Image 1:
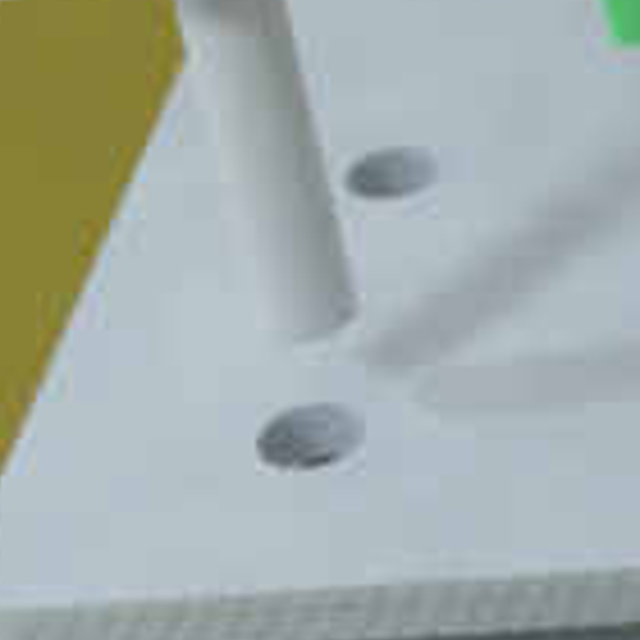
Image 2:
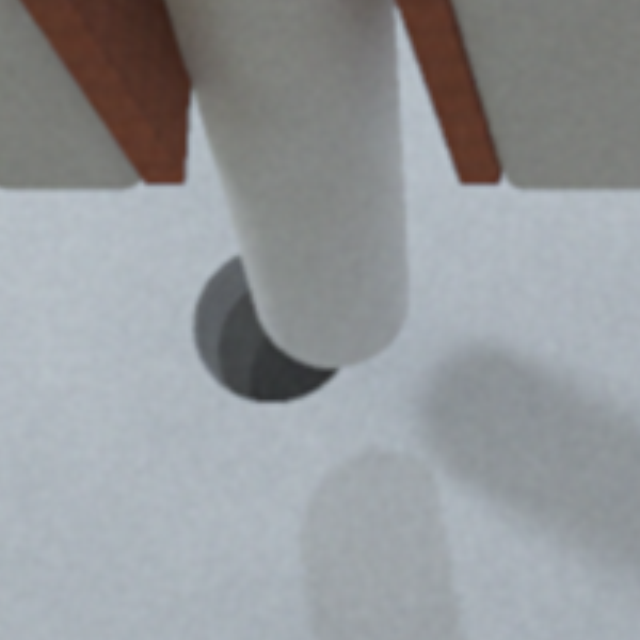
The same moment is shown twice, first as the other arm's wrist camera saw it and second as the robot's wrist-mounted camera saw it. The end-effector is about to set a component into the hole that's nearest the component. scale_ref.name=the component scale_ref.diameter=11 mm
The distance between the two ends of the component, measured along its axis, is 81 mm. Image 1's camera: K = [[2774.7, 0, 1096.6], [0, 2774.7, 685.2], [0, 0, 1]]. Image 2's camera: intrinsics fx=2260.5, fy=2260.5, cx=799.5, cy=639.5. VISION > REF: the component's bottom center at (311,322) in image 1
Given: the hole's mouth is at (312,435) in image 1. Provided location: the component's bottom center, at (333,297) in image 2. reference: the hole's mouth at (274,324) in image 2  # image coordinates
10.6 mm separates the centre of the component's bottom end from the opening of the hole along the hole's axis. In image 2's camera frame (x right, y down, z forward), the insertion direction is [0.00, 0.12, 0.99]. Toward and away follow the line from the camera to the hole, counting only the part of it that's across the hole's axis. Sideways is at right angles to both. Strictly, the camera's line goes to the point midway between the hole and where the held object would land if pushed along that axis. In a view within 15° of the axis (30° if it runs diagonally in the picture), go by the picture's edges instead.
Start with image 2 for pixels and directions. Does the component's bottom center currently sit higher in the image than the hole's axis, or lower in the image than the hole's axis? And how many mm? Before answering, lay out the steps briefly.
Bottom at (333,297), hole at (274,324)
Gap along the axis ≈ 10.6 mm
Pushed straight in, it lands at (361,334)
Its miss has a component of 10.6 px toward the bottom of the picture
Scale that way ≈ 12.63 px/mm
Offset = 10.6 / 12.63 = 0.8 mm
Final answer: 0.8 mm lower
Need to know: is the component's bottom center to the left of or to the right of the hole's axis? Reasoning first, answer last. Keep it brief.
Bottom at (333,297), hole at (274,324)
Gap along the axis ≈ 10.6 mm
Pushed straight in, it lands at (361,334)
Its miss has a component of 87.6 px right
Scale that way ≈ 12.95 px/mm
Offset = 87.6 / 12.95 = 6.8 mm
Final answer: right
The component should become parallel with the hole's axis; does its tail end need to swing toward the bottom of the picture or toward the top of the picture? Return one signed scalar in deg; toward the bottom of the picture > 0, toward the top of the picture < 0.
1
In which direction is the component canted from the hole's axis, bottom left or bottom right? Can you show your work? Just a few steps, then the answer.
Bottom at (333,297)
50 mm back along its center line: (286,20)
If it were straight, that would be at (131,27)
The difference has a component of 151.8 px right
At about 19.7 px/mm, that's 151.8 / 19.7 = 7.7 mm
Its tail end leans asin(7.7 / 50) = 9° that way, so its bottom points left
Final answer: left
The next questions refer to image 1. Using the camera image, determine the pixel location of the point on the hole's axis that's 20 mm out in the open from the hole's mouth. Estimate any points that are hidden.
(264,287)
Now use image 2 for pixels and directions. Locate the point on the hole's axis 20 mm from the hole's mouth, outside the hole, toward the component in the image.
(206,247)
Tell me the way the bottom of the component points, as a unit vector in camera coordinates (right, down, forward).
[-0.15, 0.13, 0.98]
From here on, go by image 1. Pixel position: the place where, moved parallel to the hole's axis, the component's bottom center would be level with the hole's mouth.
(335,398)
